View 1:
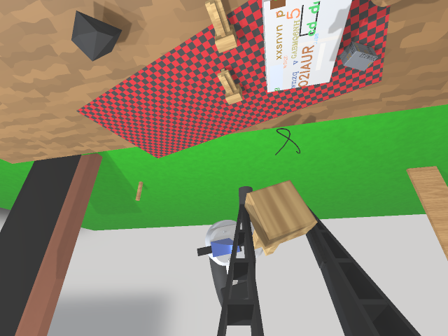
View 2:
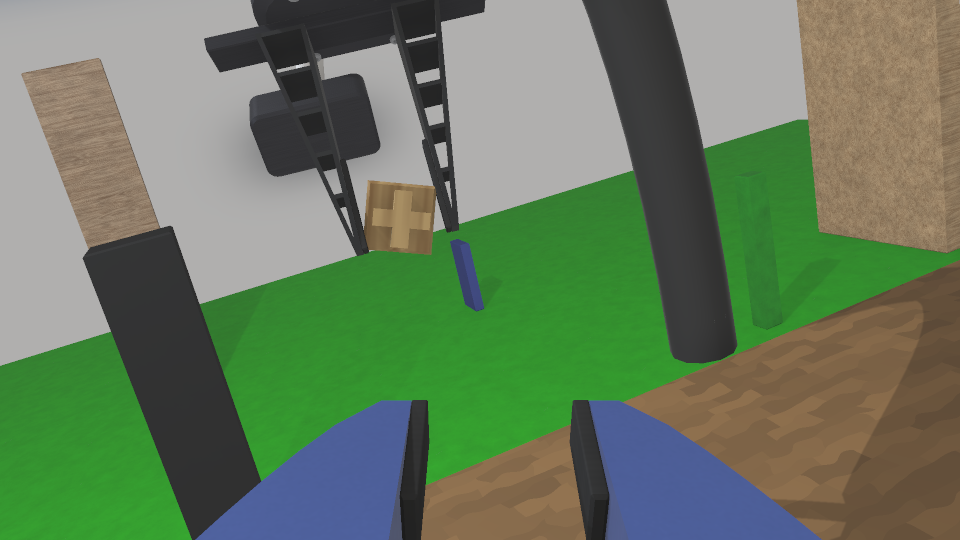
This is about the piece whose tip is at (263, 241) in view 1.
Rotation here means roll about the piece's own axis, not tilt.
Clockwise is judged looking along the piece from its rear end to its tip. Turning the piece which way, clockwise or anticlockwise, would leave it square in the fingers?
Clockwise
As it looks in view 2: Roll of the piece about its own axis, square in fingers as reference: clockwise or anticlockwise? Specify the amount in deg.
Clockwise, 19.2°
